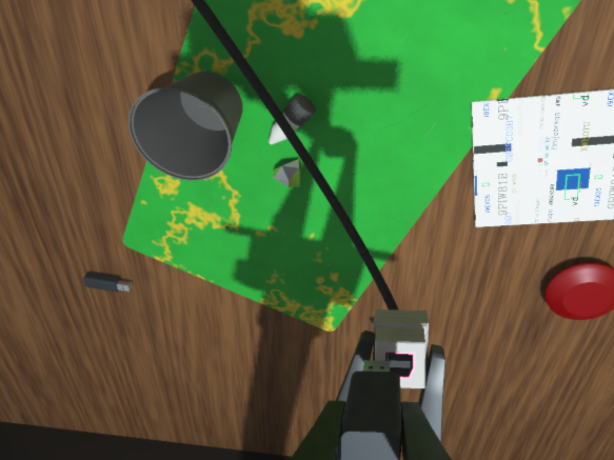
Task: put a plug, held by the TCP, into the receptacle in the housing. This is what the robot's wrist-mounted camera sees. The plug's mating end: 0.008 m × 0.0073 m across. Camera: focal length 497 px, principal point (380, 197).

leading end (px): (377, 371)
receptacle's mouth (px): (399, 365)
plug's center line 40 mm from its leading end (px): (371, 443)
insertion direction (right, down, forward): [0.05, -0.09, 0.99]
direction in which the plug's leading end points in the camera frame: [0.03, -0.07, 1.00]
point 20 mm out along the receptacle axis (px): (398, 396)
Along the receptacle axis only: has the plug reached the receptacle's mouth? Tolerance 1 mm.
yes
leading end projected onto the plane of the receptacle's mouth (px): (377, 370)
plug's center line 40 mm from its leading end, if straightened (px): (366, 446)
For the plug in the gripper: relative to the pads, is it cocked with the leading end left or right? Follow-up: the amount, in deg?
right, 2 deg
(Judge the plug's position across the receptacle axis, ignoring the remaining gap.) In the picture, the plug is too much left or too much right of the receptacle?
Too much left
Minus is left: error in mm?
-7.0 mm
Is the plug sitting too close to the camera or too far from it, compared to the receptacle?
Too far
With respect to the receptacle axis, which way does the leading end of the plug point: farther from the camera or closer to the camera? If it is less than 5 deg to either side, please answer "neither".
neither
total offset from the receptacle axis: 7.4 mm
